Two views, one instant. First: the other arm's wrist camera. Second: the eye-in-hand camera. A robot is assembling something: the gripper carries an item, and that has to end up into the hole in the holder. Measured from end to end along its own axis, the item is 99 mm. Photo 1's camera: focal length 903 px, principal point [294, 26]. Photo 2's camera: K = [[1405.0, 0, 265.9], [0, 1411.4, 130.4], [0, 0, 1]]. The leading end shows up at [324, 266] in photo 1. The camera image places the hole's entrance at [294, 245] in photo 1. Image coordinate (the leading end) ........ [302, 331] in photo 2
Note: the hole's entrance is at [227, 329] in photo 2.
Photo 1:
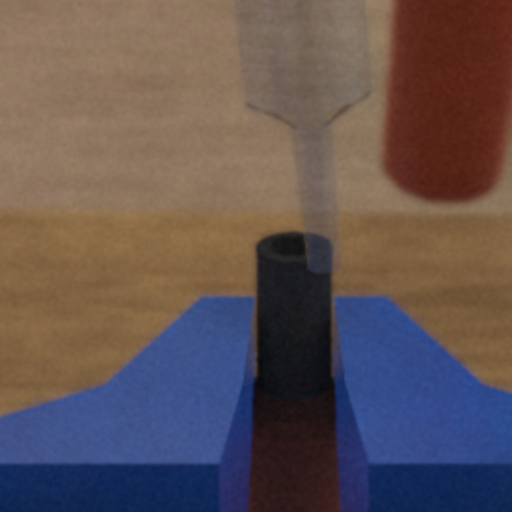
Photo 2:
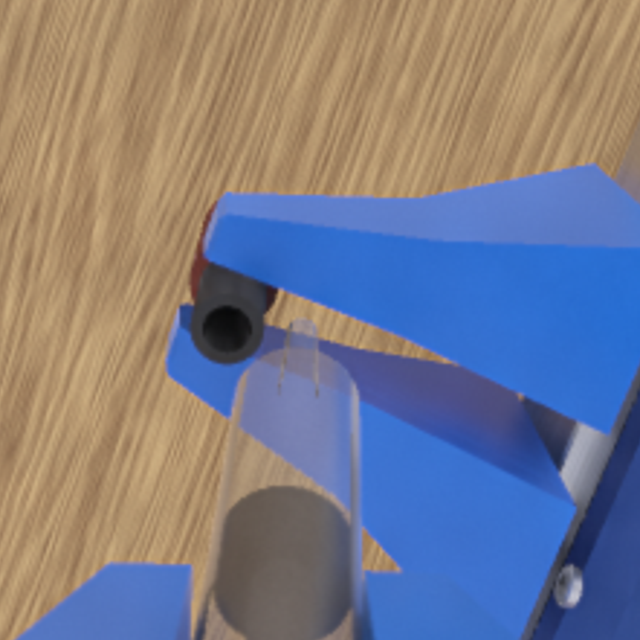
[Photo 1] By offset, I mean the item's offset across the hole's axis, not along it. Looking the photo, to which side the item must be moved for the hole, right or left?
Left

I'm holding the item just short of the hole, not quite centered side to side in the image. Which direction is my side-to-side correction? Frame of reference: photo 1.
Leftward.

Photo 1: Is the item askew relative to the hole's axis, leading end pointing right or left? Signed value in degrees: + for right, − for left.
5.6

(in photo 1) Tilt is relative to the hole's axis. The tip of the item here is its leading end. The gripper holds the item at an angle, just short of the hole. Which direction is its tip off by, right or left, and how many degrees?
Right, 5.6 degrees

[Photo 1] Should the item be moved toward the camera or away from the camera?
away from the camera

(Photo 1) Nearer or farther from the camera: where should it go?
farther
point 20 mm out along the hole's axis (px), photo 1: [294, 75]
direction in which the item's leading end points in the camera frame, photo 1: [0.10, 0.98, 0.15]
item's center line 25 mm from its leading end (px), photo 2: [294, 435]
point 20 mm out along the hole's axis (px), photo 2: [217, 392]
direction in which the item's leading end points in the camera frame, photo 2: [0.06, -0.28, 0.96]
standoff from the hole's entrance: 1 mm
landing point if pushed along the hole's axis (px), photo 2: [302, 328]
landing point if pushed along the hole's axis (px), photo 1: [324, 277]
